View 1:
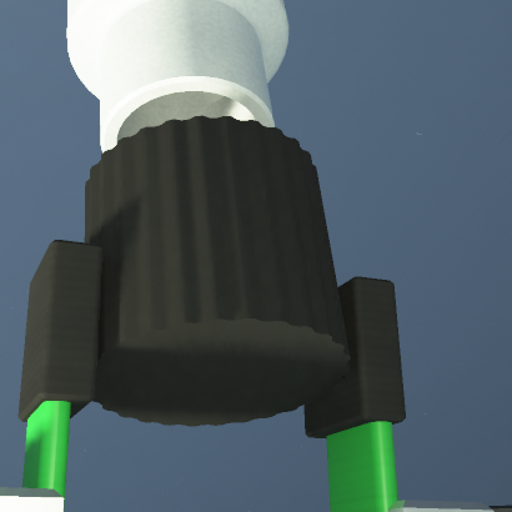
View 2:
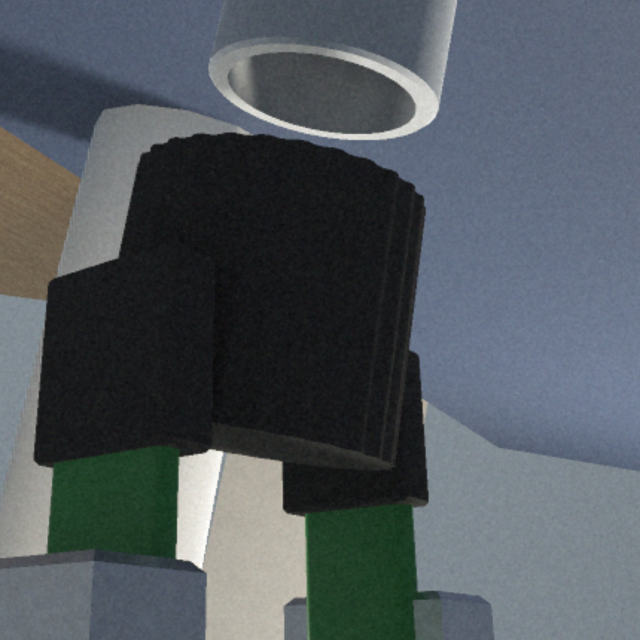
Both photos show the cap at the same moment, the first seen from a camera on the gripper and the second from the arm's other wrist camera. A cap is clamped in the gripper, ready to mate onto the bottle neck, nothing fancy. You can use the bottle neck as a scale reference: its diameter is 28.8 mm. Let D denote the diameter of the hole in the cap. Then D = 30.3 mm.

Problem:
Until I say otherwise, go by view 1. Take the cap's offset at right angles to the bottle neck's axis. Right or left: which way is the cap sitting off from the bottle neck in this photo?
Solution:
right
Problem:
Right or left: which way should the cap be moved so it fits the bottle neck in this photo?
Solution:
left
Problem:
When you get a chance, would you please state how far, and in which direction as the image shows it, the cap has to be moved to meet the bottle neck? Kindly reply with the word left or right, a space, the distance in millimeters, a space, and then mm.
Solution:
left 1.3 mm
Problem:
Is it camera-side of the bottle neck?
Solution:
Yes.
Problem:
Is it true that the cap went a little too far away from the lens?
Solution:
No
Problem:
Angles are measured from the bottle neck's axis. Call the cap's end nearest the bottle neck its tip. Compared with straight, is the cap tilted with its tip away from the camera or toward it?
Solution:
It's tilted with its tip toward the camera.
